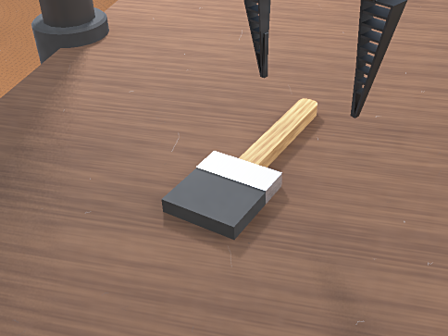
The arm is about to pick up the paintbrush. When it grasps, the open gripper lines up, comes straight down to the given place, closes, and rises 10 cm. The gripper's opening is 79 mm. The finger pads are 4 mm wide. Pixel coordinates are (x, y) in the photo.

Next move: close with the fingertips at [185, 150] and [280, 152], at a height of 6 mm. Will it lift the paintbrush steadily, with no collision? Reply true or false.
true
